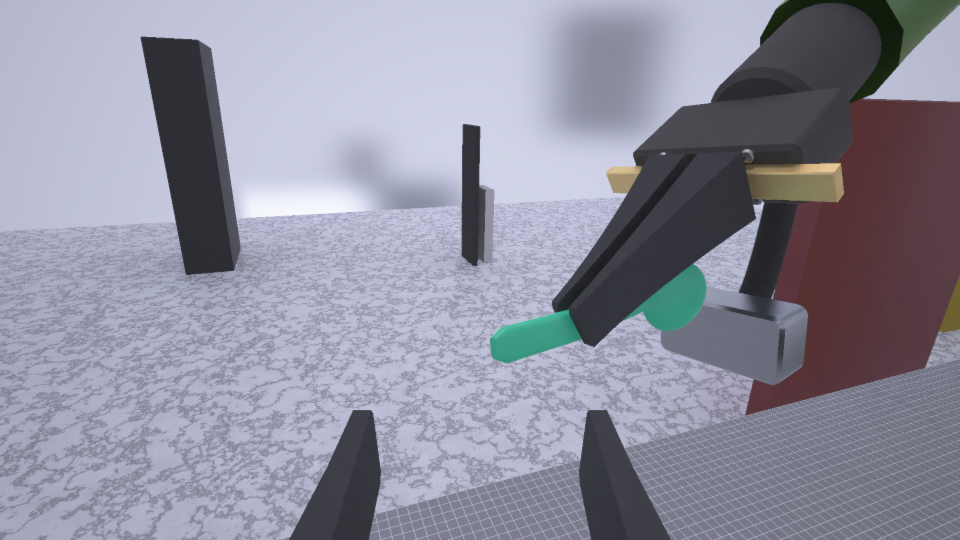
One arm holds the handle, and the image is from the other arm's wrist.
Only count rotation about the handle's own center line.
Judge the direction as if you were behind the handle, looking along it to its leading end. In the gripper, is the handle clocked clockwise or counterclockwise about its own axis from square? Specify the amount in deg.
7 degrees clockwise
